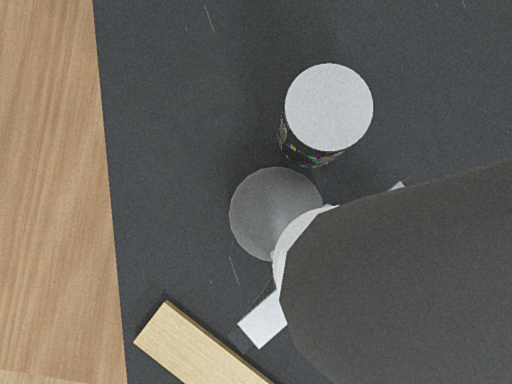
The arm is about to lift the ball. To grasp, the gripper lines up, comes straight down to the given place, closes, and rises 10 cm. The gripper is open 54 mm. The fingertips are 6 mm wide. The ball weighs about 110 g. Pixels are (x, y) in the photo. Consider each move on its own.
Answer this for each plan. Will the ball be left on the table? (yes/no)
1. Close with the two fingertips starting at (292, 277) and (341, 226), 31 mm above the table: yes
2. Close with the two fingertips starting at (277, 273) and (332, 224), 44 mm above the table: yes
